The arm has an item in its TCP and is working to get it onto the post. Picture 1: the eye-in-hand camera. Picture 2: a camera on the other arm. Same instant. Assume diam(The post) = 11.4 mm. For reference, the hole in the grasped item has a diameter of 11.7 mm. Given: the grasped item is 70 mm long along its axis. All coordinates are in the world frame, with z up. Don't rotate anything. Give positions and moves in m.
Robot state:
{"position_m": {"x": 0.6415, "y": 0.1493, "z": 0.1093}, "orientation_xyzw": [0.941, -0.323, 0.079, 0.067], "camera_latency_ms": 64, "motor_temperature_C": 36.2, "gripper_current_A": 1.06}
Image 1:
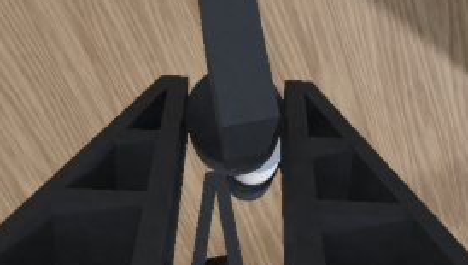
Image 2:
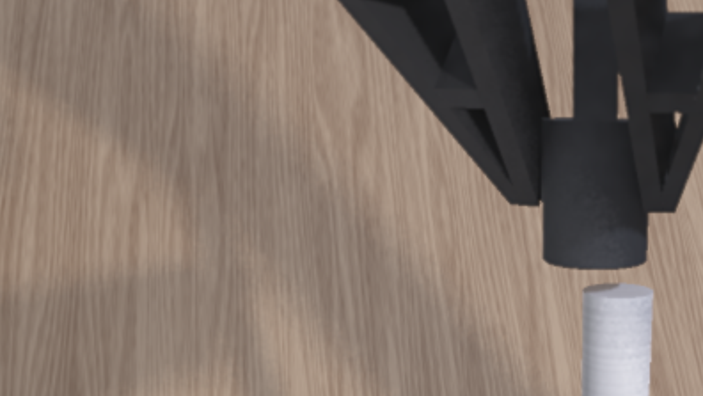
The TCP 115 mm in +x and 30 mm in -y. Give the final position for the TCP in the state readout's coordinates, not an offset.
{"x": 0.7565, "y": 0.1193, "z": 0.1093}

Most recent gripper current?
1.06 A
